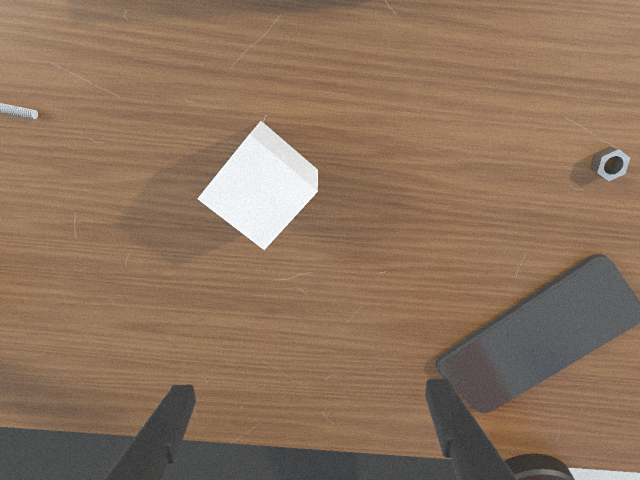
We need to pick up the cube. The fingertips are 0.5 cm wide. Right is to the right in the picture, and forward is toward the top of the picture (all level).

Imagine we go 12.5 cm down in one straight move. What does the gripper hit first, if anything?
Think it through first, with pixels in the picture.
Path of the gripper's tip: [310, 390] to [314, 236]
Height above the table: 19.4 cm to 6.9 cm
Nothing is in the way.
Answer: Nothing
